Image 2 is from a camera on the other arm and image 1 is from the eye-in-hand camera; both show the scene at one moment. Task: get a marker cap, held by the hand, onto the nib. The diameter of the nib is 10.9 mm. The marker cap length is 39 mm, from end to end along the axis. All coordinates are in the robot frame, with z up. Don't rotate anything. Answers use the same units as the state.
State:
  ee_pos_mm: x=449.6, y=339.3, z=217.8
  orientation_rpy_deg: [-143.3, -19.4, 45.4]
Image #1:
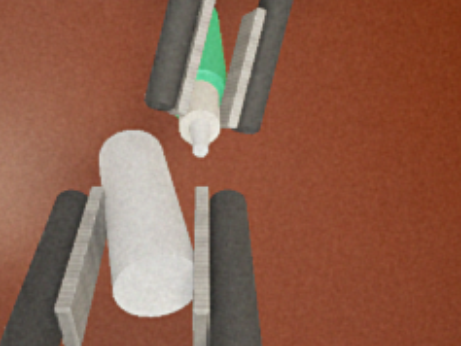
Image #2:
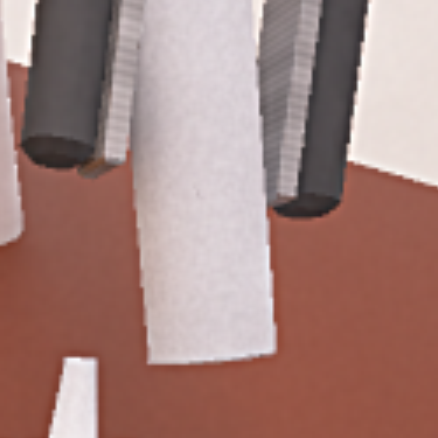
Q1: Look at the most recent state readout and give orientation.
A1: [-143.3, -19.4, 45.4]
